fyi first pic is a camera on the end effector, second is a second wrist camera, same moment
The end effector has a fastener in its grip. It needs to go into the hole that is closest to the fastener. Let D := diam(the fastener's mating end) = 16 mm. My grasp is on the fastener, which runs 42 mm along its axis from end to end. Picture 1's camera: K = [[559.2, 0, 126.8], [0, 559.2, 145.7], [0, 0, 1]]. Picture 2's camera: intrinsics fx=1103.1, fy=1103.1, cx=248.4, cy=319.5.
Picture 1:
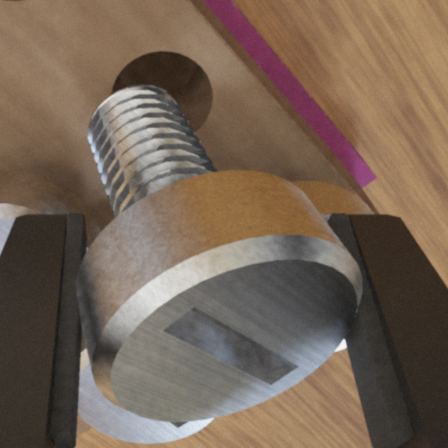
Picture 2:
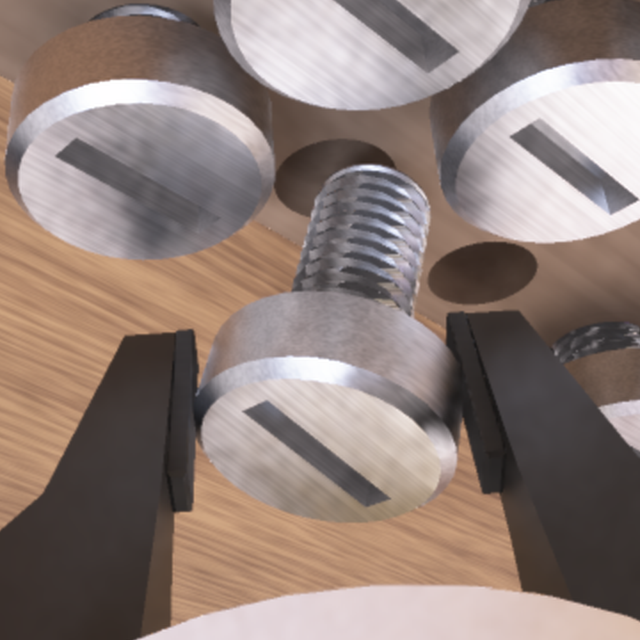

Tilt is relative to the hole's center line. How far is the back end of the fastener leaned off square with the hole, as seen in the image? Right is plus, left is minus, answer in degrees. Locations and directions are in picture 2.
-13°

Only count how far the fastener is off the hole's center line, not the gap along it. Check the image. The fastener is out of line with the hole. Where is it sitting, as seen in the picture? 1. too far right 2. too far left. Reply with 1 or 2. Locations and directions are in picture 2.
1

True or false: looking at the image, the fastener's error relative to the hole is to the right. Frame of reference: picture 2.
True

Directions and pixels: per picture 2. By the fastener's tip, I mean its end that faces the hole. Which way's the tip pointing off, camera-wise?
Away from the camera.

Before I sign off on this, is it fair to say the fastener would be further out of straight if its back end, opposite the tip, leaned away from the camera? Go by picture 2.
No

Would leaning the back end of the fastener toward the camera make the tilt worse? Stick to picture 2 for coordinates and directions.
Yes

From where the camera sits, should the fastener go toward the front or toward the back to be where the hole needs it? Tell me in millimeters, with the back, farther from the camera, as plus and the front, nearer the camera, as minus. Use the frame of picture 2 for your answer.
+1 mm

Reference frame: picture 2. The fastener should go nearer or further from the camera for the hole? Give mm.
Further, 1 mm.
